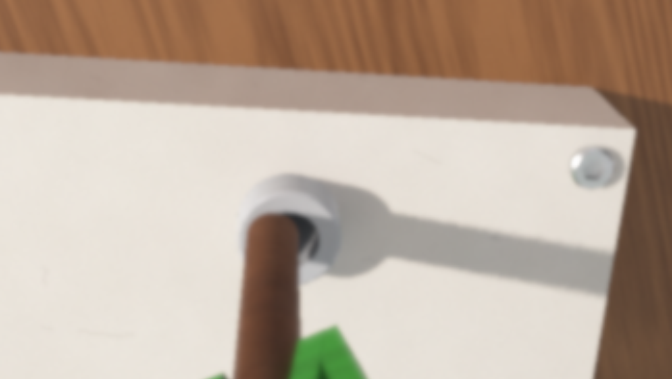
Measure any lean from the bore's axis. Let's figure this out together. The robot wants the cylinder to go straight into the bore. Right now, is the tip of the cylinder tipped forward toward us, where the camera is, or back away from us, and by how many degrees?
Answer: Back away from us, 2.2 degrees.
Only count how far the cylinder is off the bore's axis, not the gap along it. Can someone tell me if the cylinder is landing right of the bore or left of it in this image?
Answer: It's landing left of it.
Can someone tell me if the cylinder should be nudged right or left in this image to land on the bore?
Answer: It should be nudged right.
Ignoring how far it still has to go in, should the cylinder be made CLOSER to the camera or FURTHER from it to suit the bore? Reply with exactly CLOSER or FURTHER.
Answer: FURTHER
